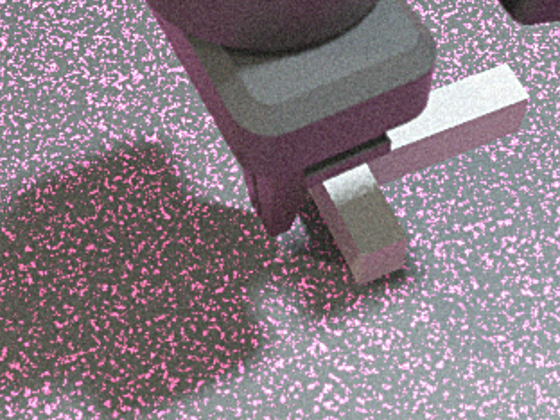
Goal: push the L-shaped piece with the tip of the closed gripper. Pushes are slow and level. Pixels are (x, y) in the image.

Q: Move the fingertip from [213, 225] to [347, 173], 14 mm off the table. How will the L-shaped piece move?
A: It slides along with almost no turn.
